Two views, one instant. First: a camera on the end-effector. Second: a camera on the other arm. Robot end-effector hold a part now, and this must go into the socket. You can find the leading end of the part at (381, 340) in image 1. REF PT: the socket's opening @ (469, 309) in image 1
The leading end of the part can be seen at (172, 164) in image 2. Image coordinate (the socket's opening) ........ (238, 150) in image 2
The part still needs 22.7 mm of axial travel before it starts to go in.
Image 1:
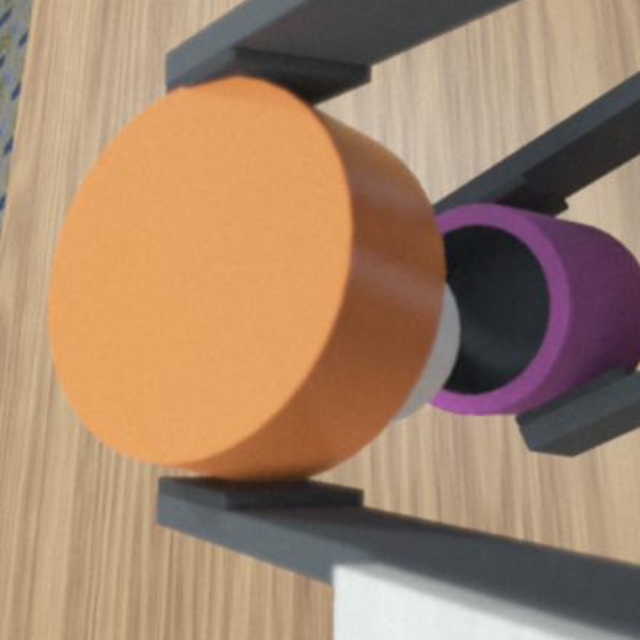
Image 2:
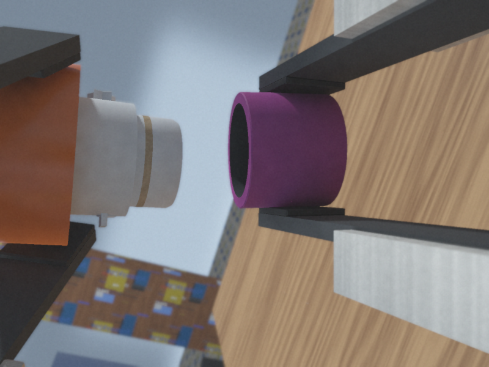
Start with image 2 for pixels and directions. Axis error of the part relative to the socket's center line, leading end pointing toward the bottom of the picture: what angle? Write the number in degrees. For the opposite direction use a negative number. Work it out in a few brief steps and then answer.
Leading end at (172, 164)
50 mm back along its center line: (13, 150)
If it were straight, that would be at (18, 165)
The difference has a component of 14.6 px toward the top of the picture
At about 3.13 px/mm, that's 14.6 / 3.13 = 4.7 mm
Its tail end leans asin(4.7 / 50) = 5° that way, so its leading end points toward the bottom of the picture
=> 5
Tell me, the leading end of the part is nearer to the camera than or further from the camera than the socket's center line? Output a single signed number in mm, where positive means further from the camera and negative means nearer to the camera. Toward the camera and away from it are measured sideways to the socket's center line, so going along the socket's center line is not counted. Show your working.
Image 2: leading end at (172, 164), socket at (238, 150)
Image 1: leading end at (381, 340), socket at (469, 309)
Let g be the gap along the axis, d the offset away from image 2's camera, and s the offset downward in image 2
s ≈ 4.7 mm
In image 2 it looks 23.4 mm out along the axis: 0.98 g + 0.2 d = 23.4
In image 1 it looks 14.3 mm out along the axis: 0.54 g + 0.71 d - 0.44 s = 14.3
Solving: g = 22.7 mm, d = 5.8 mm
=> 5.8
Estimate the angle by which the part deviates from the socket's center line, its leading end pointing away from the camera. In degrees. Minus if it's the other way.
9
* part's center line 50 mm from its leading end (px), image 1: (205, 277)
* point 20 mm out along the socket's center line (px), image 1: (406, 304)
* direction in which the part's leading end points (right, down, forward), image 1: [0.70, 0.17, 0.70]
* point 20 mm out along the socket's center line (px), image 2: (180, 150)
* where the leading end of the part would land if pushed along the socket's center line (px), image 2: (234, 163)
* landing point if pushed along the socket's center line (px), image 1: (453, 344)
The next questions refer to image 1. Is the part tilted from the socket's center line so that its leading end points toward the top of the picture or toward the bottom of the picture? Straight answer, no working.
down
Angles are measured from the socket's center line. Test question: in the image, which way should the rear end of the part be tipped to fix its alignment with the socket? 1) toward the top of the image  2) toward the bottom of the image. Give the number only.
2
